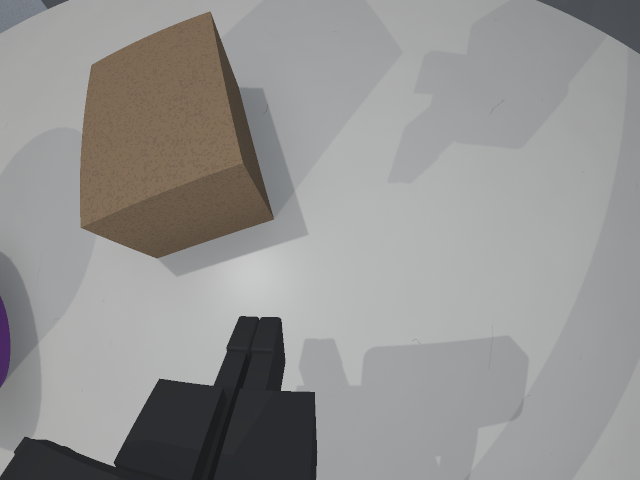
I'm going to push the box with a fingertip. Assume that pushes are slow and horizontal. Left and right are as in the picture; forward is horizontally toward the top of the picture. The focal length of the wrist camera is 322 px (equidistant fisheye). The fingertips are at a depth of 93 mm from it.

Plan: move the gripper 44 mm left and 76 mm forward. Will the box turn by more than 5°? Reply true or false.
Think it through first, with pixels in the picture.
The push goes from (263, 340) to (164, 130).
In the picture, it goes mostly up.
The center of mass is at (175, 136). Projected to the push's height, it's at (156, 113).
The push's line passes through the center of mass.
Pushing up, through the center of mass, slides it with almost no turn.
Answer: false
